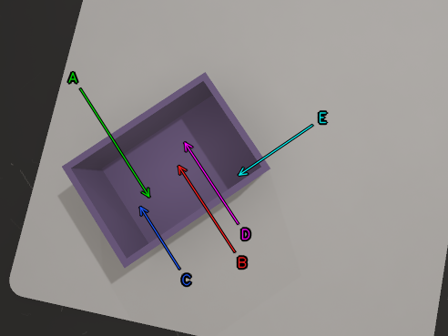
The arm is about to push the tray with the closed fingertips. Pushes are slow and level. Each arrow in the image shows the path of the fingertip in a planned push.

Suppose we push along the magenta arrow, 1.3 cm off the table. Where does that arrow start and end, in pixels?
From (238, 223) to (185, 143)

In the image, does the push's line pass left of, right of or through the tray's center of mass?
Right of it

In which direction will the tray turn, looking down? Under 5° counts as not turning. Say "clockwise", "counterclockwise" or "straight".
counterclockwise
